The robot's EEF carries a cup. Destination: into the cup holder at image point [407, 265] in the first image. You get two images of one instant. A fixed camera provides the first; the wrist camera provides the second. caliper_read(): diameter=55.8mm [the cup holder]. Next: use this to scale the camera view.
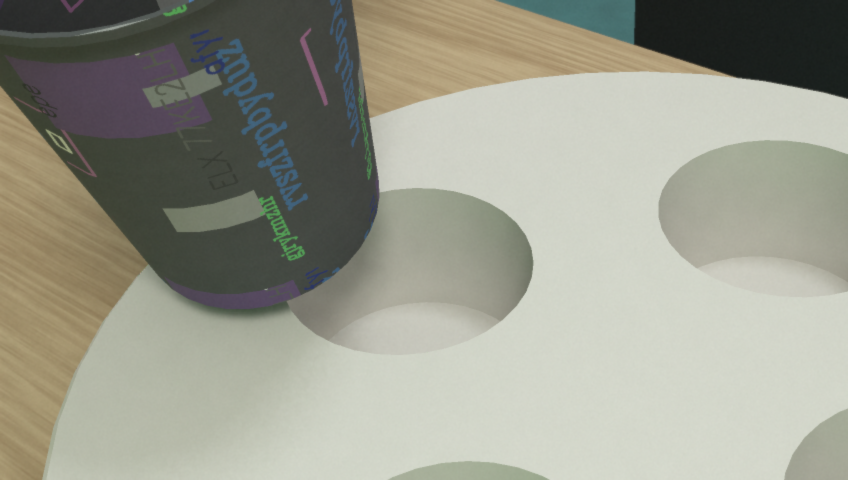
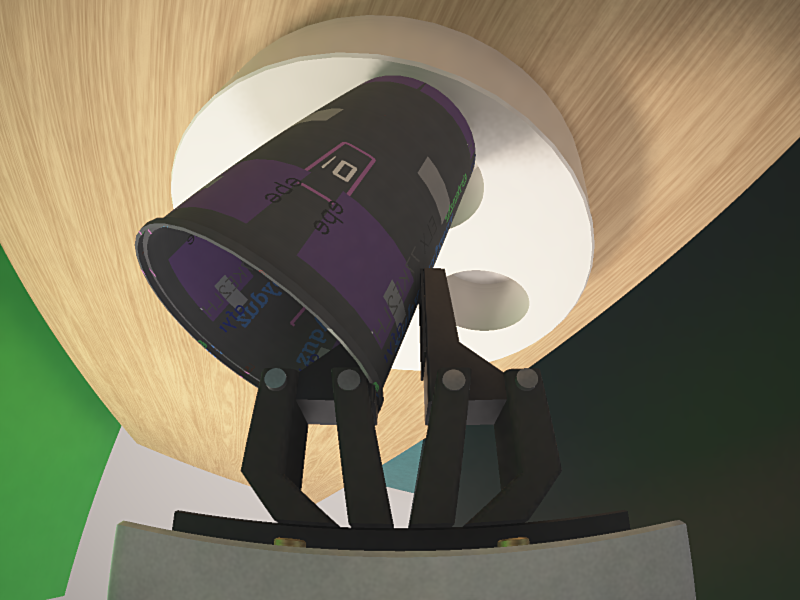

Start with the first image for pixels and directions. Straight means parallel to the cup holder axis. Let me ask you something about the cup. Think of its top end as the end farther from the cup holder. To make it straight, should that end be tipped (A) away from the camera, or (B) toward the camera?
A
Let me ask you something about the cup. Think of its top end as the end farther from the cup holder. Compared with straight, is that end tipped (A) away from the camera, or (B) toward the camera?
B
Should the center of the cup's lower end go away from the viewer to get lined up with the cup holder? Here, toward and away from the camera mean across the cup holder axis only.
no
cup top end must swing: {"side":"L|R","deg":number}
{"side":"R","deg":7}
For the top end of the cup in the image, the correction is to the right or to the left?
right
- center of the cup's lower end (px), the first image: (259,205)
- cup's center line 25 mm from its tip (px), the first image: (227,133)
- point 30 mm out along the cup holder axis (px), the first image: (394,156)
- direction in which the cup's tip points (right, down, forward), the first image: [0.16, 0.57, 0.81]
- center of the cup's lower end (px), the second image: (405,142)
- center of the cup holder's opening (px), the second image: (419,186)
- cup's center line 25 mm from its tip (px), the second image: (372,179)
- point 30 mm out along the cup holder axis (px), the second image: (408,233)
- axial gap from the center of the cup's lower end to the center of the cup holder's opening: 14 mm
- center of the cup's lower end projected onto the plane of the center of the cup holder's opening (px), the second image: (411,122)
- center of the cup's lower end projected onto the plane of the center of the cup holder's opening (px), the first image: (269,255)
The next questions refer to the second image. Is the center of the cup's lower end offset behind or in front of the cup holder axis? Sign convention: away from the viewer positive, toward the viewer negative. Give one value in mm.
-30
